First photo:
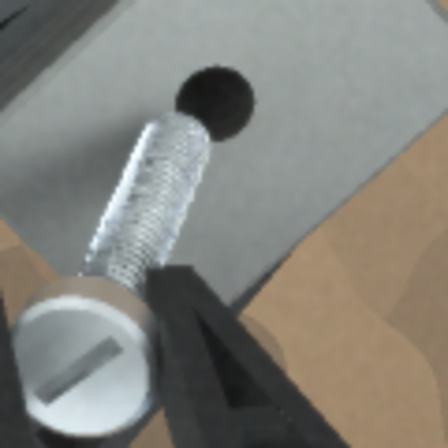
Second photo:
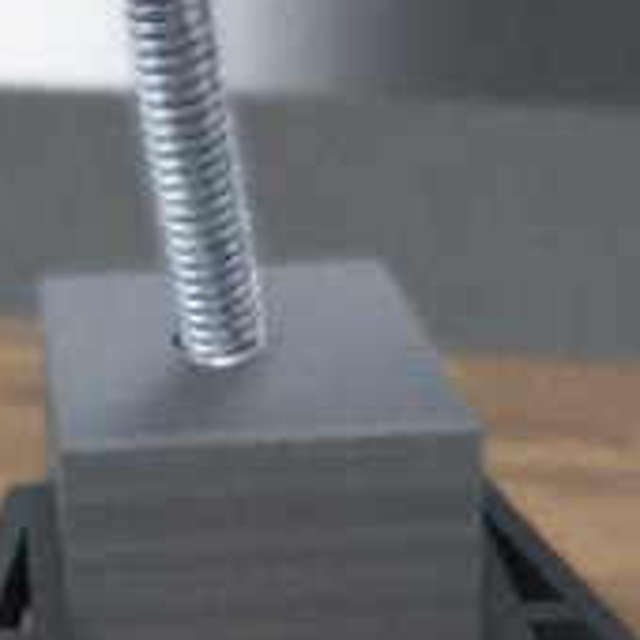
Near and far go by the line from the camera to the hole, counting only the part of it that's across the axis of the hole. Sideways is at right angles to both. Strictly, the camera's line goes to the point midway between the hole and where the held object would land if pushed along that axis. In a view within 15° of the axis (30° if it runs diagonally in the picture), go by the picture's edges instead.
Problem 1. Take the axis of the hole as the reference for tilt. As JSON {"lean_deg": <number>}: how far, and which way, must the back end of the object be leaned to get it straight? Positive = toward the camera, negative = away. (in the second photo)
{"lean_deg": -17.9}

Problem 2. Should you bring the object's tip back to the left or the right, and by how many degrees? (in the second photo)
The left, 7.1°

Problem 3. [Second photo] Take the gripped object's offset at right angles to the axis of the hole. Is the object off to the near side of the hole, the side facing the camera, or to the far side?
near
